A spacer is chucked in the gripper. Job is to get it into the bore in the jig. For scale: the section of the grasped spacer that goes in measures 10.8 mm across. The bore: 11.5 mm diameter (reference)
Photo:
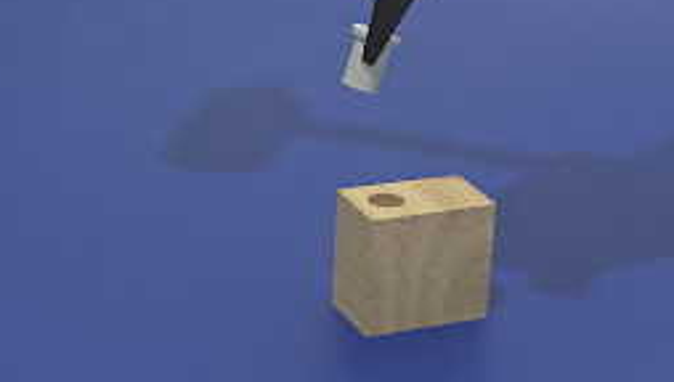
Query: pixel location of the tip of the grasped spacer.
(359, 87)
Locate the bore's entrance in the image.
(386, 200)
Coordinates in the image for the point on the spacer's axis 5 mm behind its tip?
(364, 71)
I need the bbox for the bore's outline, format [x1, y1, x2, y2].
[367, 193, 404, 207]
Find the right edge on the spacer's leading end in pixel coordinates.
(376, 92)
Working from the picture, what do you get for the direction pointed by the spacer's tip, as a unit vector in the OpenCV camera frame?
[-0.31, 0.91, 0.27]
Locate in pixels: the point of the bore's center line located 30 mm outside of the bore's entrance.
(391, 106)
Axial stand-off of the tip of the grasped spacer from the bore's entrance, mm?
34.5 mm
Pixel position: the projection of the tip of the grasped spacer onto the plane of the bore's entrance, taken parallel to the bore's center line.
(353, 194)
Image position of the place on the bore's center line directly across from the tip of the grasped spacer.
(392, 92)
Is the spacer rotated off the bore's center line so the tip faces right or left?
Left
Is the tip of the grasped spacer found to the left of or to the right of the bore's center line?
Left
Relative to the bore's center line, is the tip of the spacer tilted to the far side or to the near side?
Near side
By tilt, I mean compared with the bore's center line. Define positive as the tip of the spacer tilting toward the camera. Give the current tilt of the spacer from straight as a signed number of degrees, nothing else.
10.9
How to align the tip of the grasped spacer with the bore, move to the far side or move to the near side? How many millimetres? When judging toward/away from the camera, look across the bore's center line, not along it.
Near side, 2.9 mm
